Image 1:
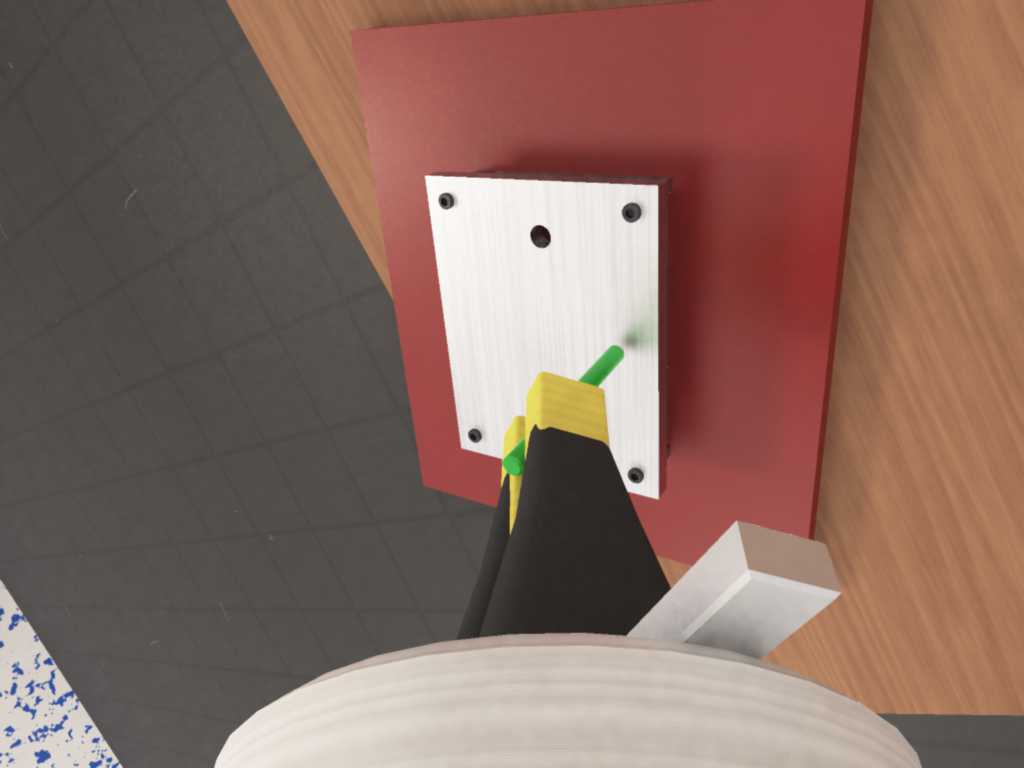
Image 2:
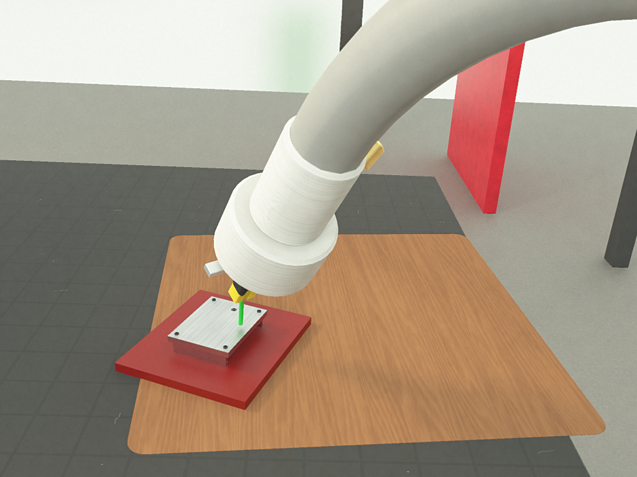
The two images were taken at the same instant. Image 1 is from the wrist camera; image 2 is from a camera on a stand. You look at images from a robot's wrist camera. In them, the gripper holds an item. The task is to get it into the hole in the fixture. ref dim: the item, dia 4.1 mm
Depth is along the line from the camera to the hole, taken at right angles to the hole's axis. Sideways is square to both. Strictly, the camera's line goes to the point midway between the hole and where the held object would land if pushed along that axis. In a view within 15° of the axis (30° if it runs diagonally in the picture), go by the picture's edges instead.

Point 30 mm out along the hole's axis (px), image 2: (233, 280)
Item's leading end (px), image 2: (240, 324)
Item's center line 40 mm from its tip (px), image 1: (533, 443)
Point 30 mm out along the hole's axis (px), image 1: (462, 279)
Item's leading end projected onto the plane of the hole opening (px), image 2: (240, 327)
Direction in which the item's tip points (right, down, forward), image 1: [0.48, -0.44, 0.76]
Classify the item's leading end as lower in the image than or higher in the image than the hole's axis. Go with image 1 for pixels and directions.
Lower
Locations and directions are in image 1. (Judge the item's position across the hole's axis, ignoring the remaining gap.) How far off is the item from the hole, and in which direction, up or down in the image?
30.4 mm down
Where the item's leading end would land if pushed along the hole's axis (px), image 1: (622, 347)
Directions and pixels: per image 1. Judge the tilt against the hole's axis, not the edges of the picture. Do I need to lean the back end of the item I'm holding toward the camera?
No.
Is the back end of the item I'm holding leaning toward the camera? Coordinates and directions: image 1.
Yes.
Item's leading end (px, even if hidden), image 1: (616, 352)
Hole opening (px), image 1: (540, 236)
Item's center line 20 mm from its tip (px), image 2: (241, 305)
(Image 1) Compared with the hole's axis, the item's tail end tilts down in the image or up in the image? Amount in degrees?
Down, 3°
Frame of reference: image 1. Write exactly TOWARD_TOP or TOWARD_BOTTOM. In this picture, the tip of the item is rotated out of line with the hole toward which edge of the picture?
TOWARD_TOP
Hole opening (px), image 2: (233, 309)
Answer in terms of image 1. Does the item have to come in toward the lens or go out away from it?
out
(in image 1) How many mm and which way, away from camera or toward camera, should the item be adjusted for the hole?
0.7 mm away from the camera.
